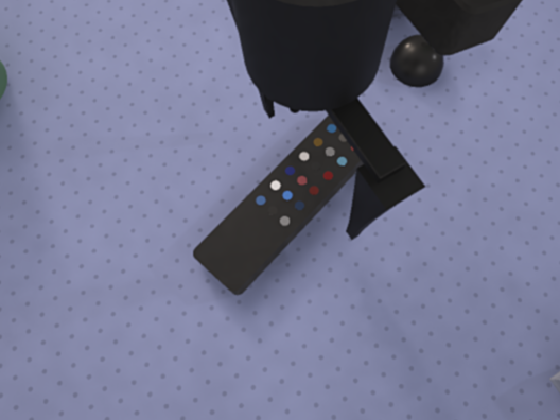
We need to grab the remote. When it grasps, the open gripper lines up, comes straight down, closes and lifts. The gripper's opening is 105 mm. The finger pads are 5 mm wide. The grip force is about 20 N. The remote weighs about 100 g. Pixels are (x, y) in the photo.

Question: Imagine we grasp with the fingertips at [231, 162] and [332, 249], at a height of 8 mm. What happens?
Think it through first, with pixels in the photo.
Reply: Way in: clear.
The fingers overlap it by 9 mm from their tips.
Width at the pads: 43 mm
Once gripped, the pads press on it head-on.
Weight: about 100 g
Center of mass: [291, 196], 11 mm horizontally from the middle of where it's gripped
The pads can hold that.
Answer: It's held firmly, and lifts cleanly.
